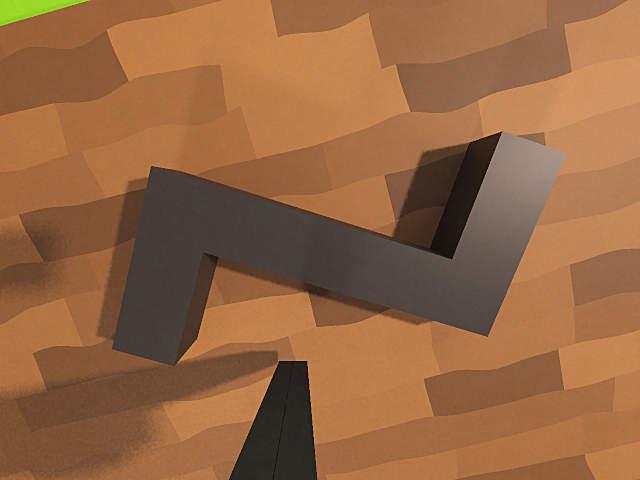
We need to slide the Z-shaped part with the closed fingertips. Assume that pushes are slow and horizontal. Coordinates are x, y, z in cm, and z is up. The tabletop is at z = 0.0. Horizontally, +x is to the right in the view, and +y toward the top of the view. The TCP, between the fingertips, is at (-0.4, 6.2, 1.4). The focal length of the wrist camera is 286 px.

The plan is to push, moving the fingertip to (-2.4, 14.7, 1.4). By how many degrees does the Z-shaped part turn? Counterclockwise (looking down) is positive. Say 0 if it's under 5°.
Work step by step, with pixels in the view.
The push goes from (293, 366) to (238, 164).
In the view, it goes mostly up.
The center of mass is at (327, 250).
The push's line passes left of the center of mass.
Pushing up, left of the center of mass, turns it clockwise.
Answer: -24

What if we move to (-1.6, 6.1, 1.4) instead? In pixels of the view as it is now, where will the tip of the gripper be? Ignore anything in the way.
(264, 368)

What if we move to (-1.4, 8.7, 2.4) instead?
(262, 323)

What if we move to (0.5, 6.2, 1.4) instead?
(314, 366)
